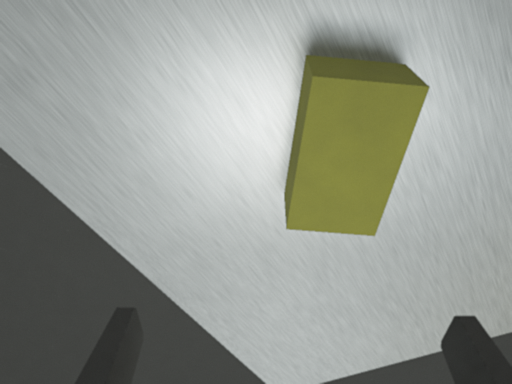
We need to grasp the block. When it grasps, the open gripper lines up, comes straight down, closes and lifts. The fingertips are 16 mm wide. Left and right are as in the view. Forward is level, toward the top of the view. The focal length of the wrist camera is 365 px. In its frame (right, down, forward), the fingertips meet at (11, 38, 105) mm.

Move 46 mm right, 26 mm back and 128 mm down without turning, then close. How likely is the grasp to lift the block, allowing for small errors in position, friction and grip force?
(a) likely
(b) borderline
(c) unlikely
b

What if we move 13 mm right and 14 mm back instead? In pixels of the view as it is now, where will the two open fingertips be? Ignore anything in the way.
(189, 349) and (475, 356)

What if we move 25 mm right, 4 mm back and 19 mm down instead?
(230, 279) and (494, 285)

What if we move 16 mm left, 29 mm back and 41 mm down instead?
(141, 279) and (348, 283)
